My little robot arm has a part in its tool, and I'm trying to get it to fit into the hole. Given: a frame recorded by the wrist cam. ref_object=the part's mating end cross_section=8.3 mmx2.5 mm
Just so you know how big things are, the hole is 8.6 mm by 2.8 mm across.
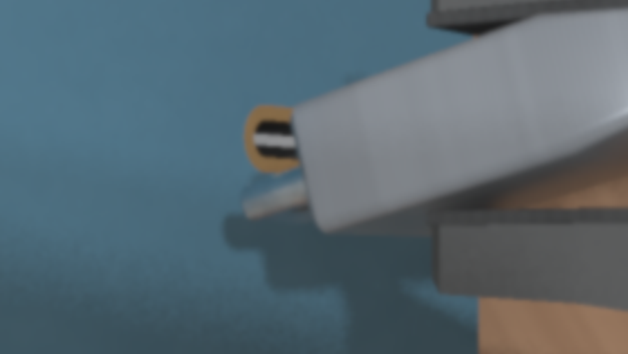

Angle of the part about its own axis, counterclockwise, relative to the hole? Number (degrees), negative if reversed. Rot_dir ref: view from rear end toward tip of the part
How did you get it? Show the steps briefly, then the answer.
Across its tip, its midline runs from (270, 187) to (278, 223)
Matched to the hole, that would run from (270, 187) to (278, 223)
So it's rolled about 0°
So: 0

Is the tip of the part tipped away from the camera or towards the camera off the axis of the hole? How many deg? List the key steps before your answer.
If it were straight, the part would be seen about 52° from end-on
It's seen about 58° from end-on
Its rear end leans 58 - 52 = 6° away from the camera, so its tip points towards the camera
So: towards, 6°

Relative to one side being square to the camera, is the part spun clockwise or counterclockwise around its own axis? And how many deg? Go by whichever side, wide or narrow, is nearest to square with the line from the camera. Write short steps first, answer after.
Across its tip, its midline runs from (270, 187) to (278, 223)
Square to the camera, that would run from (268, 187) to (280, 222)
So it's rolled about 12° clockwise
So: clockwise, 12°

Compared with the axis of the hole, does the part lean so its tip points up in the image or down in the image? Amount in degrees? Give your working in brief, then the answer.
Tip at (274, 205)
20 mm back along its center line: (536, 116)
If it were straight, that would be at (535, 199)
The difference has a component of 82.5 px up in the image
At about 16.47 px/mm, that's 82.5 / 16.47 = 5.0 mm
Its rear end leans asin(5.0 / 20) = 14° that way, so its tip points down in the image
So: down, 14°

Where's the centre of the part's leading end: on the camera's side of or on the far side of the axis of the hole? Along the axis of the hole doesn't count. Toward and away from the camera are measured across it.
camera's side

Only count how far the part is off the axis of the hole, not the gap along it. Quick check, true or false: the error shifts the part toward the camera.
True
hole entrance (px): (290, 140)
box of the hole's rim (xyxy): [253, 119, 324, 161]
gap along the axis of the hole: 6.8 mm
